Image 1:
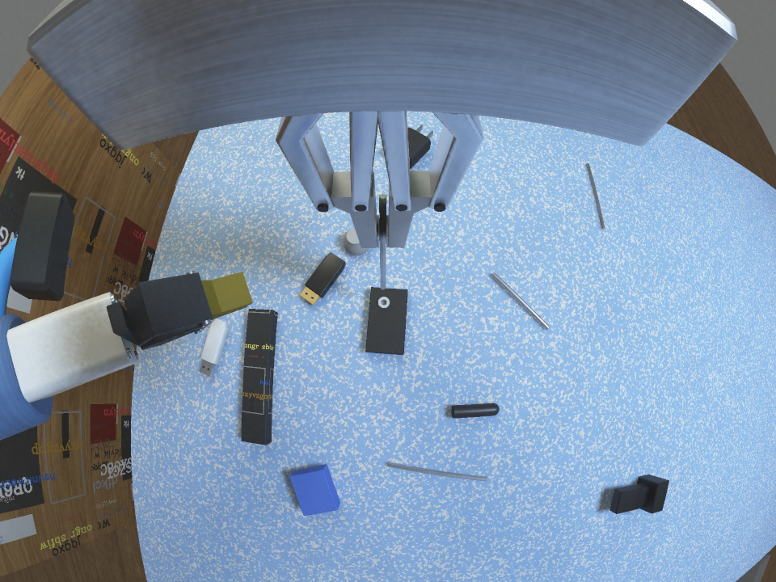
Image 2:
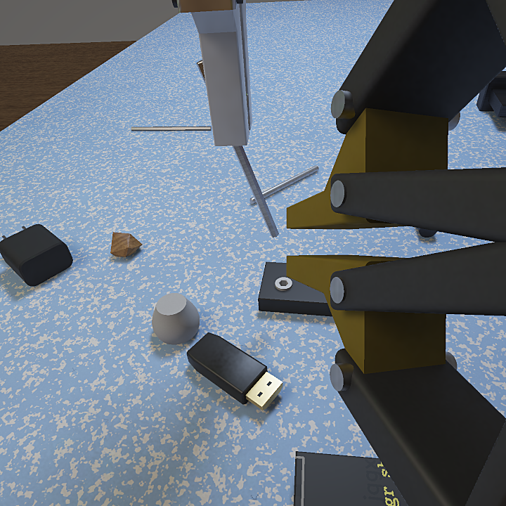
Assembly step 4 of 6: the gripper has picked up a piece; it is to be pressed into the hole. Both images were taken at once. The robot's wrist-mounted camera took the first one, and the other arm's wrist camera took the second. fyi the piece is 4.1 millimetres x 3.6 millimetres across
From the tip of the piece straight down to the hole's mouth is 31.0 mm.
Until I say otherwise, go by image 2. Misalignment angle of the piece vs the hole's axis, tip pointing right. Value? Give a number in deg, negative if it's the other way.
17.2
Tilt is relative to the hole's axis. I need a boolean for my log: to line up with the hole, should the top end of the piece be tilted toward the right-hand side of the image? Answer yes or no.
yes
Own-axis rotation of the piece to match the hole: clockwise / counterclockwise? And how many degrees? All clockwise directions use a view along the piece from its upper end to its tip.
Hard to tell from this view: probably between 41.0 degrees clockwise and 2.0 degrees counterclockwise. A closer look or another angle would help.
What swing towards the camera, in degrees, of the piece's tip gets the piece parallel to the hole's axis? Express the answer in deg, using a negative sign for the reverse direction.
-1.7
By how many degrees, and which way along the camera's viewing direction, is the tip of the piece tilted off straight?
1.7° toward the camera
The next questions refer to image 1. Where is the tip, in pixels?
(383, 287)
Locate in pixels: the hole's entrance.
(383, 302)
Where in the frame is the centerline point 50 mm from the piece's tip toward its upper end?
(382, 238)
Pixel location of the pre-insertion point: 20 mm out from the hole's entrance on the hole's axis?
(383, 296)
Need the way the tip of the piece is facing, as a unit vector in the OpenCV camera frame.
[-0.01, 0.53, 0.85]
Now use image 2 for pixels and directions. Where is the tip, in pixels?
(275, 235)
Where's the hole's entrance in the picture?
(283, 283)
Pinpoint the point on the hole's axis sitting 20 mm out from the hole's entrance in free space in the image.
(282, 253)
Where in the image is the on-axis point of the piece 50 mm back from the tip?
(234, 139)
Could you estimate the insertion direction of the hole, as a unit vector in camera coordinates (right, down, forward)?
[0.07, 0.77, 0.63]
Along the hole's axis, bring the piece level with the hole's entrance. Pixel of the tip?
(277, 283)
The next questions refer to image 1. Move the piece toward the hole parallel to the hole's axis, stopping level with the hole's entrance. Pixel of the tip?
(383, 298)
